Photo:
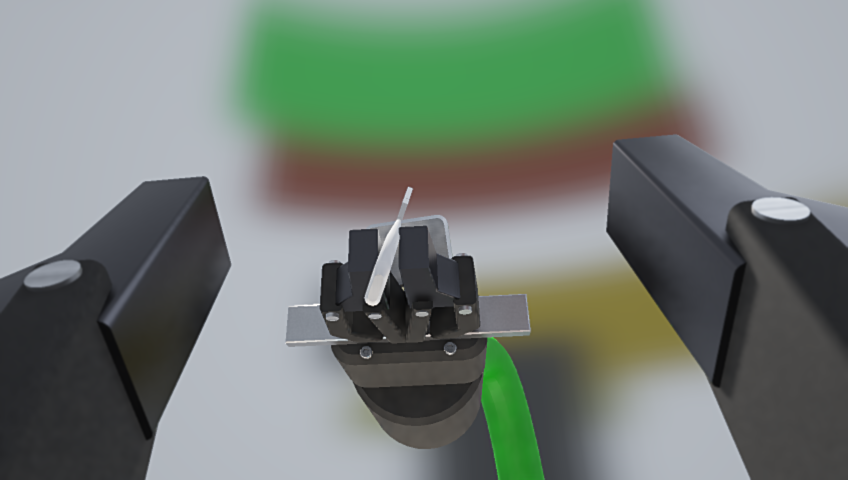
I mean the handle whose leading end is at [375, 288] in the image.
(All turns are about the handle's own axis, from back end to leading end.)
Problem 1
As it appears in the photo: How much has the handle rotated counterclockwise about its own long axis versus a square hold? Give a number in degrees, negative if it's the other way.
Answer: -23
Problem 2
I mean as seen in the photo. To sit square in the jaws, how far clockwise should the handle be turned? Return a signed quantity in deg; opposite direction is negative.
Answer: -23
